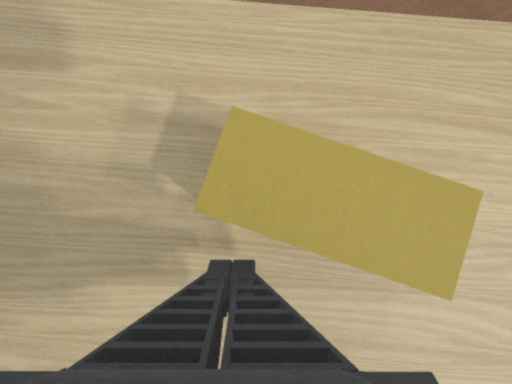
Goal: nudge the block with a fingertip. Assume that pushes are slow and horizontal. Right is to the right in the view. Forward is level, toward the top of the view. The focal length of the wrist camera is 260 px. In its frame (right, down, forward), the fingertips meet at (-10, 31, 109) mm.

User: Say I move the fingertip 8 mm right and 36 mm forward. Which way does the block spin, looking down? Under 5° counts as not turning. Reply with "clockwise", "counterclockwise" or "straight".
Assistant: clockwise
